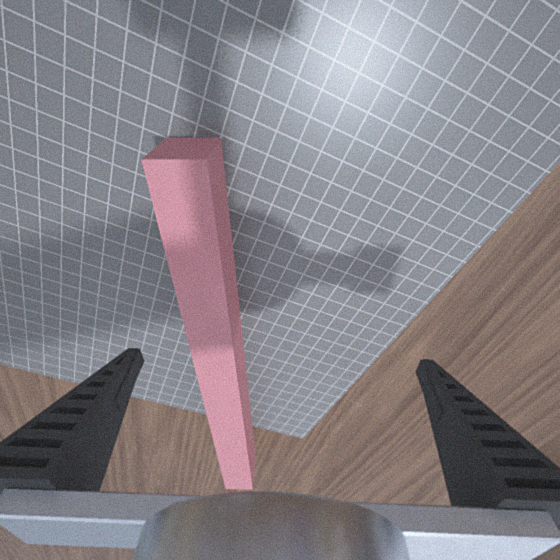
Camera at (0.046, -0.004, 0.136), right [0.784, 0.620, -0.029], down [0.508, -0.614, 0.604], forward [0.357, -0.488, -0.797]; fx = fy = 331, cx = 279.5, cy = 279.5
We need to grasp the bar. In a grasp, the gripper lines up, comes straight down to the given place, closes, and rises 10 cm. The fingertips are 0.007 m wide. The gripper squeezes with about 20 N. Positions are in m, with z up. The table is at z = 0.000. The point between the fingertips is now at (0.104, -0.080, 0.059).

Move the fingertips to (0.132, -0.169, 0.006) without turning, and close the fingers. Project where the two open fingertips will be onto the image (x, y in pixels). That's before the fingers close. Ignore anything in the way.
(155, 378) and (308, 384)

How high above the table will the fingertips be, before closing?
0.006 m

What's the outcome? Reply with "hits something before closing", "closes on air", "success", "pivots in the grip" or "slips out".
success

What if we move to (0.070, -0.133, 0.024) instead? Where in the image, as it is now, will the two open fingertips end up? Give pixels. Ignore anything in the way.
(58, 324) and (262, 332)

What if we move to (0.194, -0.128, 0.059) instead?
(265, 473) and (453, 481)

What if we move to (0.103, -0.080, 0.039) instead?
(160, 316) and (402, 325)

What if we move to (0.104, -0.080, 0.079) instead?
(120, 404) and (437, 417)

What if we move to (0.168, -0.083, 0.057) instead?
(279, 416) and (506, 426)

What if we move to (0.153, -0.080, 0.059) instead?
(254, 406) and (494, 415)

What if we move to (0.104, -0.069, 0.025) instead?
(181, 280) and (414, 289)
